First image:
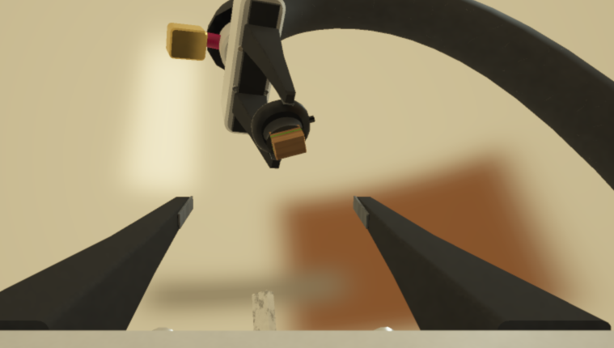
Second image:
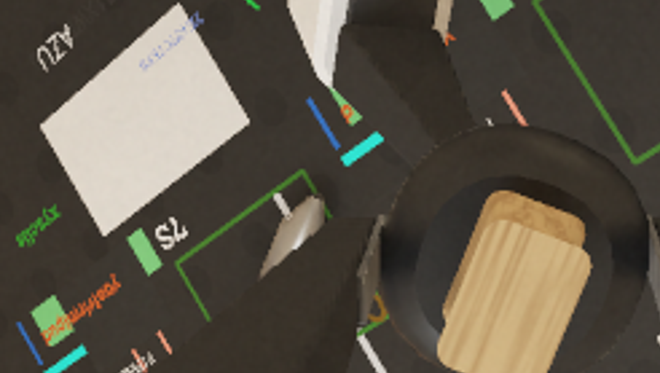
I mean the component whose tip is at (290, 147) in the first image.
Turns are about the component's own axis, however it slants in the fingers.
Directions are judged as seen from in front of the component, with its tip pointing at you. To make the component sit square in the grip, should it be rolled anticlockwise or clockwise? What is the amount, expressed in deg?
22° clockwise
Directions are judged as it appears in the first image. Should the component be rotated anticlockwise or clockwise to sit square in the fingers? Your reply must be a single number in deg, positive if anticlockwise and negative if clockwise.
-22
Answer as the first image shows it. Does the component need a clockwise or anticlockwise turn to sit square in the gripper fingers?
Clockwise
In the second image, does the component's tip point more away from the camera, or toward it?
Away
